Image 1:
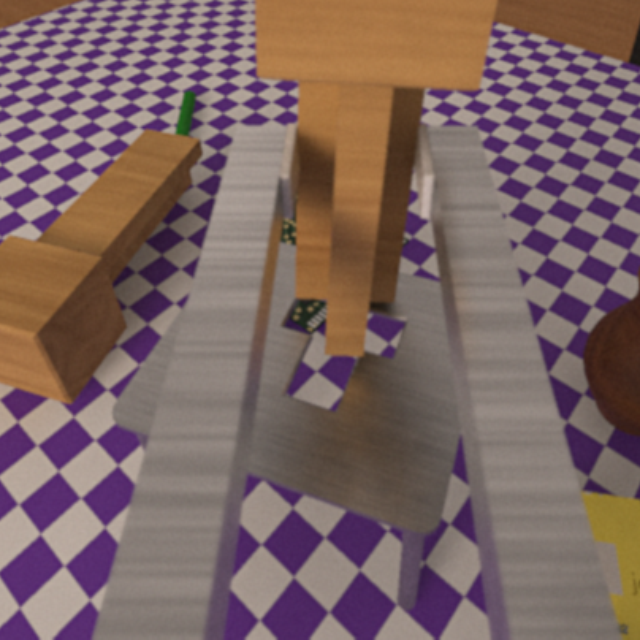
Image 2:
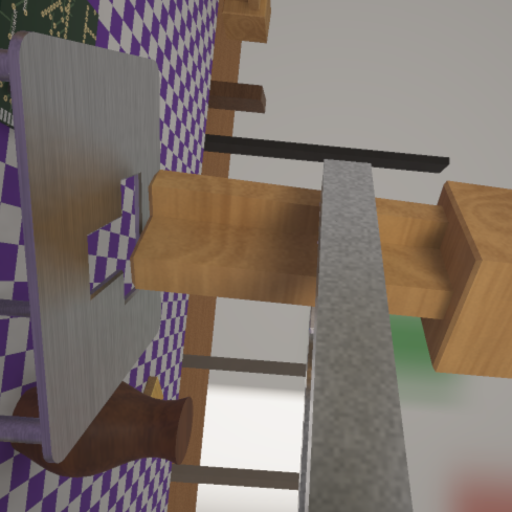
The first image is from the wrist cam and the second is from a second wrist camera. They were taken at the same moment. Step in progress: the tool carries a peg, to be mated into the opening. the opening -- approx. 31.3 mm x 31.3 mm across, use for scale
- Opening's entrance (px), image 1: [332, 349]
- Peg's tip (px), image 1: [344, 316]
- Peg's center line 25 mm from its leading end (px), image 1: [350, 247]
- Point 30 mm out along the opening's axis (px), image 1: [328, 271]
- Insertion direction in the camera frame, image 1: [0.01, 0.79, 0.61]
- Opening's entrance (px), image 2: [119, 247]
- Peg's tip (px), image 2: [144, 240]
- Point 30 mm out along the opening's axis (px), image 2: [242, 258]
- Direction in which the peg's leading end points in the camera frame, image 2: [-0.99, -0.11, -0.13]
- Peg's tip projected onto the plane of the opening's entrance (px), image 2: [132, 239]
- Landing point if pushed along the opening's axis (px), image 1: [344, 324]

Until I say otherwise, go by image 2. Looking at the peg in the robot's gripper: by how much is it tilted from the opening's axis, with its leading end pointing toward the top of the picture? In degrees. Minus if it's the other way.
1.4

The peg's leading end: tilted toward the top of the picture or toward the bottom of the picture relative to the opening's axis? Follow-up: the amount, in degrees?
1.4° up

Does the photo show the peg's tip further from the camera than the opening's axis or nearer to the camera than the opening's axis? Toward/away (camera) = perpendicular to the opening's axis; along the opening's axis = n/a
Further

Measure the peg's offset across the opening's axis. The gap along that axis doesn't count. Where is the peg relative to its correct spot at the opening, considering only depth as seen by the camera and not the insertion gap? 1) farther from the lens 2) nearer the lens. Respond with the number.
1

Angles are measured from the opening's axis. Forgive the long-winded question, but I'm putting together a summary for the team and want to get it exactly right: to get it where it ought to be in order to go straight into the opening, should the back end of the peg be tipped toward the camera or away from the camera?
Toward

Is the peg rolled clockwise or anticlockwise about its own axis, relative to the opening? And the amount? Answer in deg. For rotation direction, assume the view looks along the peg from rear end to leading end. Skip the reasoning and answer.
19.1° anticlockwise
